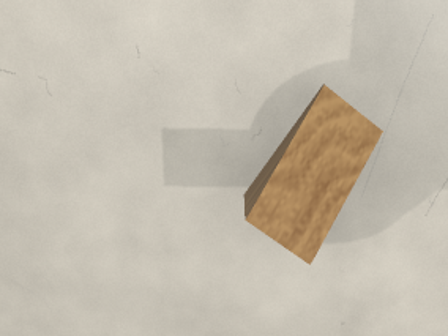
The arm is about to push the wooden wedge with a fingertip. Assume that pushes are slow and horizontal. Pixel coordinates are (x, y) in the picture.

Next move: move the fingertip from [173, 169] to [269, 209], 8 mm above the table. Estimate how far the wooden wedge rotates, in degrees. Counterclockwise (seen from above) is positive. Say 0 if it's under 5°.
33
